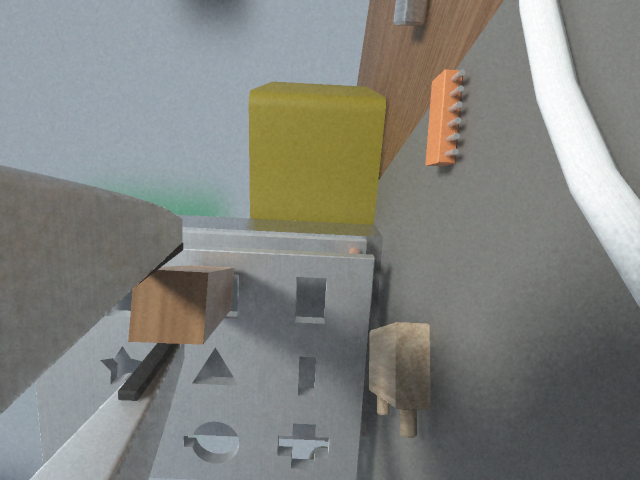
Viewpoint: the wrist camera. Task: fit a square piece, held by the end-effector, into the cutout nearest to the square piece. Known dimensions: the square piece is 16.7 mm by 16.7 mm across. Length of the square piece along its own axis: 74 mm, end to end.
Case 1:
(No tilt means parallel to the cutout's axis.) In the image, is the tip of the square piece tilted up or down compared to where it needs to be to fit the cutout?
down
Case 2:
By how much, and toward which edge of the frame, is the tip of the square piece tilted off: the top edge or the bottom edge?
15° toward the bottom edge
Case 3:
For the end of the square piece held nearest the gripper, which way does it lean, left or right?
right
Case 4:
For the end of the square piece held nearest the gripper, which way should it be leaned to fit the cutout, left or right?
left
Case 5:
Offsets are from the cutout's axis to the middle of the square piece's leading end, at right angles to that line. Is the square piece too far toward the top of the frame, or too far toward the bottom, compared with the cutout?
Too far toward the top
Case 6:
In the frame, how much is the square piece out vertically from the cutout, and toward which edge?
5.6 mm, toward the top edge
